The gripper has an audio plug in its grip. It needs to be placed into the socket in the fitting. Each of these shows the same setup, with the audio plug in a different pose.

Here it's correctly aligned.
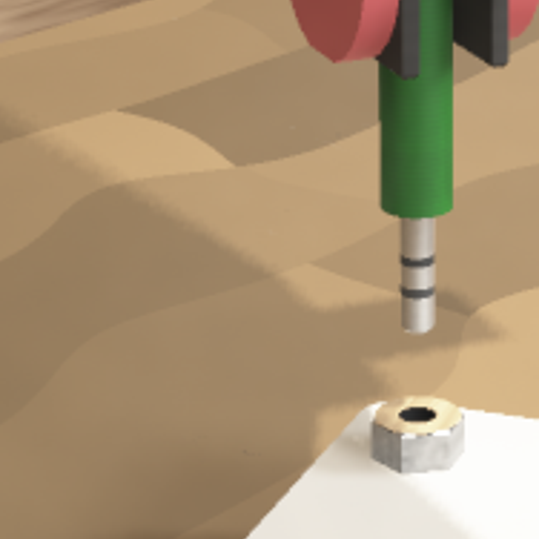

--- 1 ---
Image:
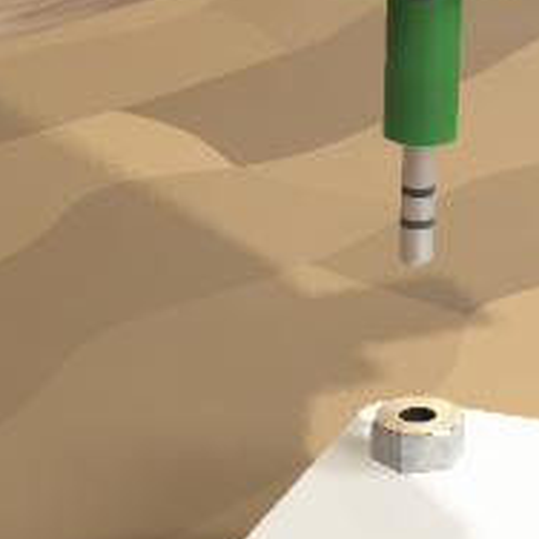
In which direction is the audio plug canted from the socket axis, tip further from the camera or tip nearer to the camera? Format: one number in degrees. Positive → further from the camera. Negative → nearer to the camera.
-1
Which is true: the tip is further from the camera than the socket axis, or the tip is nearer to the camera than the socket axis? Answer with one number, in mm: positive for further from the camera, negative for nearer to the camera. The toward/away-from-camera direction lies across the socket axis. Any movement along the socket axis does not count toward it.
0.0
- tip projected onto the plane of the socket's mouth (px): (416, 415)

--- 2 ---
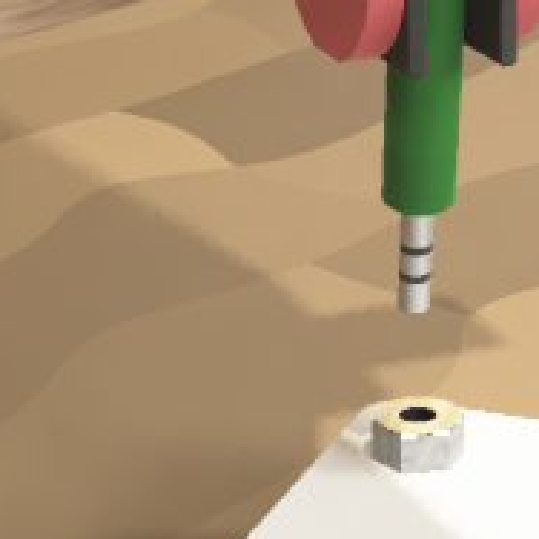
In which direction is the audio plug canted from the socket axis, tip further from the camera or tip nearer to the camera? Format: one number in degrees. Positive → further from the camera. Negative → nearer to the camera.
+11
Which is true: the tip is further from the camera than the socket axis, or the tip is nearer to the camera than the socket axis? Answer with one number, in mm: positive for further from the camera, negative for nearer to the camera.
+3.0
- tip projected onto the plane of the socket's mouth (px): (413, 403)
